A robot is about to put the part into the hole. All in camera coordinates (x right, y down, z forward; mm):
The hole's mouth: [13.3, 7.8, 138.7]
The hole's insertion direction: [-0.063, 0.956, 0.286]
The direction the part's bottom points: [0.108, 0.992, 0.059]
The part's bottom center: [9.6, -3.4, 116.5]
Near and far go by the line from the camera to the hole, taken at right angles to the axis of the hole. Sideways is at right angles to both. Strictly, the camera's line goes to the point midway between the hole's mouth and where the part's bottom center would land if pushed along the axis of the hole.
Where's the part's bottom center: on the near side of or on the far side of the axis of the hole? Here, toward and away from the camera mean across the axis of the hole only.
near side
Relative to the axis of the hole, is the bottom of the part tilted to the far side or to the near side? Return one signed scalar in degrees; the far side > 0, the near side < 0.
-12
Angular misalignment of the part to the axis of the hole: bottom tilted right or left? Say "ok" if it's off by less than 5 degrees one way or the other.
right
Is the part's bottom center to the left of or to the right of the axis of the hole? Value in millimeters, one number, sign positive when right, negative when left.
-3
